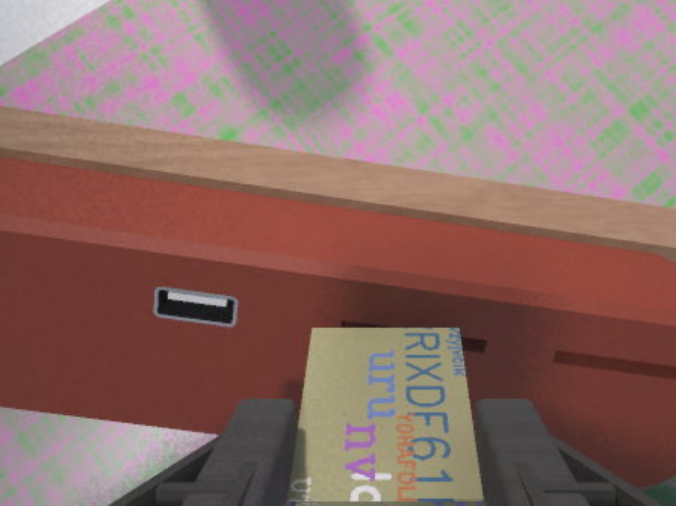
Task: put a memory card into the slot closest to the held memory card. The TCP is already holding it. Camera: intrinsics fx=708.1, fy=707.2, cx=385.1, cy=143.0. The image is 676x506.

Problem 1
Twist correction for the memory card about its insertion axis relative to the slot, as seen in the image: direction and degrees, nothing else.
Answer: clockwise 9.3°
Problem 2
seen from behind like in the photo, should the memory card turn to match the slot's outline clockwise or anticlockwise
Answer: clockwise
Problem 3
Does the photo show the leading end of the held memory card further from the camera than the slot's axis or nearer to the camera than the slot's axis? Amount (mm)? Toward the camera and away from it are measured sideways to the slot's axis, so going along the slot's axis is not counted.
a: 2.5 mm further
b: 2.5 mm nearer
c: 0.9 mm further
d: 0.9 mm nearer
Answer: b
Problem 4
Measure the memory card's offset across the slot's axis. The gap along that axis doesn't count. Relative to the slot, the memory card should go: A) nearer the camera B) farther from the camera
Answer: B
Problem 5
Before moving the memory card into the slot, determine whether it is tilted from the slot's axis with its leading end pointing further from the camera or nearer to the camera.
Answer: Nearer
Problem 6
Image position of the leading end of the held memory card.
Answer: [385, 332]
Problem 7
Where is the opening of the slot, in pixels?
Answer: [413, 336]
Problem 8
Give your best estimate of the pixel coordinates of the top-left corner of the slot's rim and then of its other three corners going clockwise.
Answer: [342, 320], [487, 340], [483, 353], [340, 333]
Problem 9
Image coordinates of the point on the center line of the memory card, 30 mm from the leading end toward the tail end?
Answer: [385, 492]
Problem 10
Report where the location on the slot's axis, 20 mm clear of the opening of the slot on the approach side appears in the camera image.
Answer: [418, 427]
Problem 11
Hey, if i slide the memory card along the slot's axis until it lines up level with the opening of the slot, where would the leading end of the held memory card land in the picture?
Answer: [385, 325]
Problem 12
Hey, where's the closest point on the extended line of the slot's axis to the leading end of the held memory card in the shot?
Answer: [414, 344]
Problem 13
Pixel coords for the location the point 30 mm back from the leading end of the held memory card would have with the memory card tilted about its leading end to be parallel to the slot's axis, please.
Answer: [384, 484]
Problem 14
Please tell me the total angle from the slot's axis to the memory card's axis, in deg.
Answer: 2.5°
